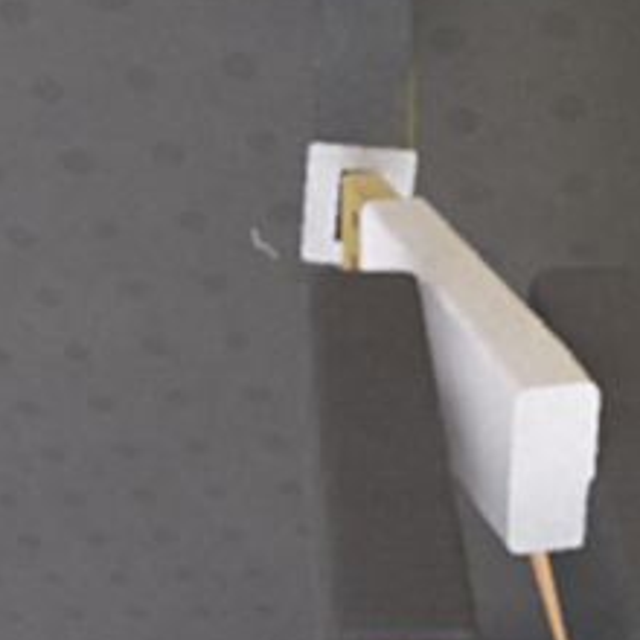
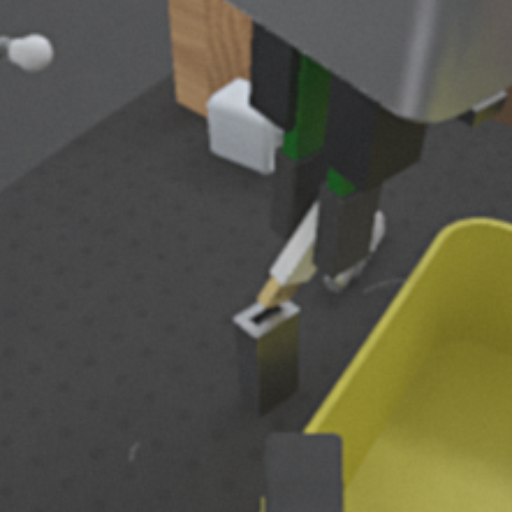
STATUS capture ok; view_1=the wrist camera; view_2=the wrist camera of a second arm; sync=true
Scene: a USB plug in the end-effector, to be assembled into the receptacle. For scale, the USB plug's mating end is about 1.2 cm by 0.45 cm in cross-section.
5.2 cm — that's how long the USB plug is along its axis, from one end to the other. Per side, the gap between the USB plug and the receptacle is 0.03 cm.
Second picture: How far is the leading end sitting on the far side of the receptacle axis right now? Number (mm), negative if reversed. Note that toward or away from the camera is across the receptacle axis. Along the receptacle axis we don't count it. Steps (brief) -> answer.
The second picture: leading end at (272, 301), receptacle at (266, 314)
The first picture: leading end at (360, 221), receptacle at (357, 208)
Let g be the gap along the axis, d the offset away from the second picture's camera, and s the offset to the right in the second picture
s ≈ 2.2 mm
In the second picture it looks 4.4 mm out along the axis: 0.7 g + 0.71 d = 4.4
In the first picture it looks 1.5 mm out along the axis: 0.71 g - 0.48 d - 0.52 s = 1.5
Solving: g = 4.7 mm, d = 1.5 mm
Answer: 1.5
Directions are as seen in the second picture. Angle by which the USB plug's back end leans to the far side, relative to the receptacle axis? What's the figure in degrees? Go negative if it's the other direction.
4
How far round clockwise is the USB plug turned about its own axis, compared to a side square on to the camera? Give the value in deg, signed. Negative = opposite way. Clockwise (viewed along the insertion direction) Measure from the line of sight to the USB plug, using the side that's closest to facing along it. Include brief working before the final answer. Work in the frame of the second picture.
Across its leading end, its midline runs from (268, 296) to (276, 305)
Square to the camera, that would run from (266, 297) to (277, 304)
So it's rolled about 27° clockwise
Answer: 27
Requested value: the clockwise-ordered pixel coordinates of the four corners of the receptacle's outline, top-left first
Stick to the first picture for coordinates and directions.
(339, 168), (382, 172), (373, 245), (332, 242)
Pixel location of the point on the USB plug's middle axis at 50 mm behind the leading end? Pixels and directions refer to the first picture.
(541, 454)
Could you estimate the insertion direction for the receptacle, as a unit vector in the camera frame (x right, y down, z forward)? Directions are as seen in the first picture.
[0.12, -0.61, 0.79]
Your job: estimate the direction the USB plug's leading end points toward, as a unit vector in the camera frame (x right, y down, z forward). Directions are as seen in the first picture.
[-0.16, -0.22, 0.96]
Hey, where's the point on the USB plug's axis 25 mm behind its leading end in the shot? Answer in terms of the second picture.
(308, 248)
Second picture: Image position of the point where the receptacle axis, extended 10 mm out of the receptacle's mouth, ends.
(265, 293)
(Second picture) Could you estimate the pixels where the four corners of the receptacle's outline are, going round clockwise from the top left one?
(247, 319), (275, 301), (284, 309), (257, 327)
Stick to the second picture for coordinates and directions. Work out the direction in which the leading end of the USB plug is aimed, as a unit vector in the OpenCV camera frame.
[-0.50, 0.70, 0.51]
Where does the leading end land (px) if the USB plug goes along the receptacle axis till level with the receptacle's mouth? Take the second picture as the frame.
(272, 310)
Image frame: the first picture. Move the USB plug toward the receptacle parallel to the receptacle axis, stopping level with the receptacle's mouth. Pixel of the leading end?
(360, 192)
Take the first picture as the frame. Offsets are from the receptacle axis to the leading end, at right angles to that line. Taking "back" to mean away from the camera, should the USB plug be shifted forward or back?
back
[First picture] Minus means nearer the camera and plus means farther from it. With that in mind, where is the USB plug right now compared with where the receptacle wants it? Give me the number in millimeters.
-2.6 mm
